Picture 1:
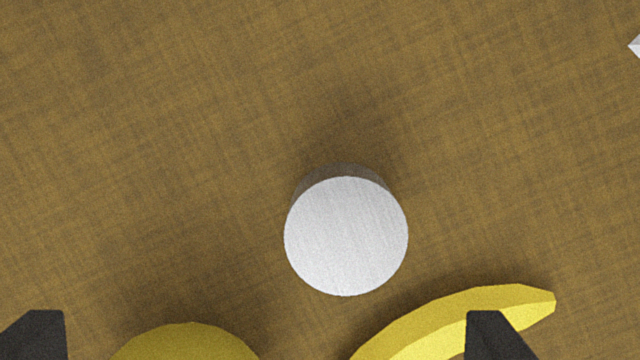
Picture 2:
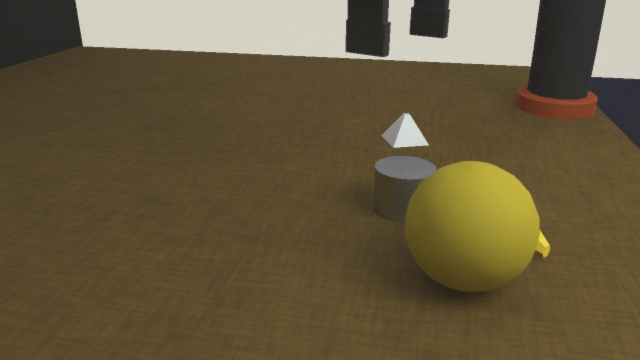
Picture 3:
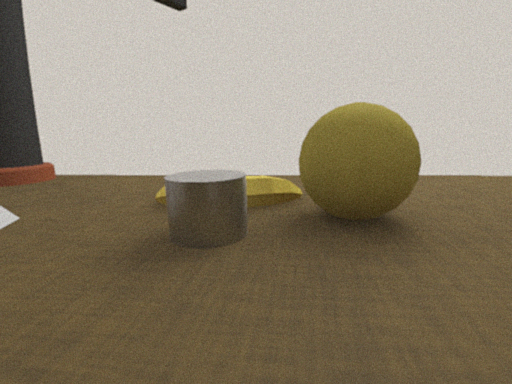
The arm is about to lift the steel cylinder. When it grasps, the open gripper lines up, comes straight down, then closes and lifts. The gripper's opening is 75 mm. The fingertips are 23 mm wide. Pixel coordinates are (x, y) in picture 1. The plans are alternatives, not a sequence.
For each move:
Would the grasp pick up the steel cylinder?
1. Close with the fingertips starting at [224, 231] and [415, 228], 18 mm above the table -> Yes.
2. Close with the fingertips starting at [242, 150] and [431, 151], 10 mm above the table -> No.
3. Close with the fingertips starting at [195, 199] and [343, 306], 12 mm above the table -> No.
